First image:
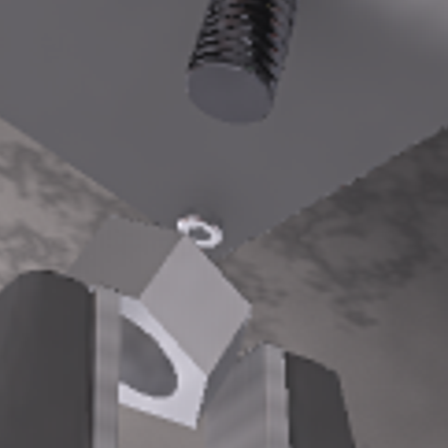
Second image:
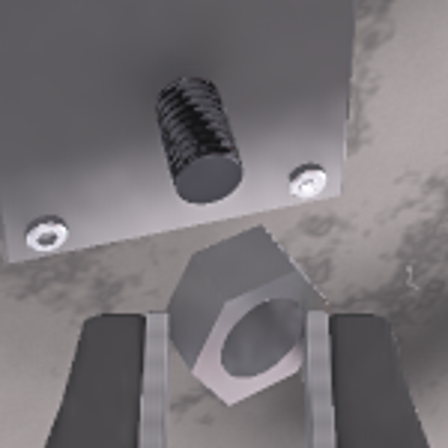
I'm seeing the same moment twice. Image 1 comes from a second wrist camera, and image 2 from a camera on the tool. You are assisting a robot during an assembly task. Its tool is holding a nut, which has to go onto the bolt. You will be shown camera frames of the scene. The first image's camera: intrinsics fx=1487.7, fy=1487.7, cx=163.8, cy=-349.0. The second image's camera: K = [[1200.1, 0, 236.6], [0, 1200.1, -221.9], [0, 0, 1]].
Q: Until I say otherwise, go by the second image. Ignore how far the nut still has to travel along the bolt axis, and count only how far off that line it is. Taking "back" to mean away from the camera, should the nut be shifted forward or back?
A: back

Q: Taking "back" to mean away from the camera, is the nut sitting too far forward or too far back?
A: too far forward

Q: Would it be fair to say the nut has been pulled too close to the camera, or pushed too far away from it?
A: pulled

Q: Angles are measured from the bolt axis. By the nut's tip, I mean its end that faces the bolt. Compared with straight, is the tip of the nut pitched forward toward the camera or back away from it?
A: The tip is pitched back away from the camera.

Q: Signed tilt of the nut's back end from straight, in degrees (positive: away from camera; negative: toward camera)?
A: -5°

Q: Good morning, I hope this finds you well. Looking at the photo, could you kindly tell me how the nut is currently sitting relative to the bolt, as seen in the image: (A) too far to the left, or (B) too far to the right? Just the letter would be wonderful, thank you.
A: A

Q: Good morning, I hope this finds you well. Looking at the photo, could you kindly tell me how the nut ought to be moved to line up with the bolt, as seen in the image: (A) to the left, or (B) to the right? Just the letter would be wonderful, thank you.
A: B

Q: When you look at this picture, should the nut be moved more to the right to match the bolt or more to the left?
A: right

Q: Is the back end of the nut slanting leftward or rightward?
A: It slants rightward.
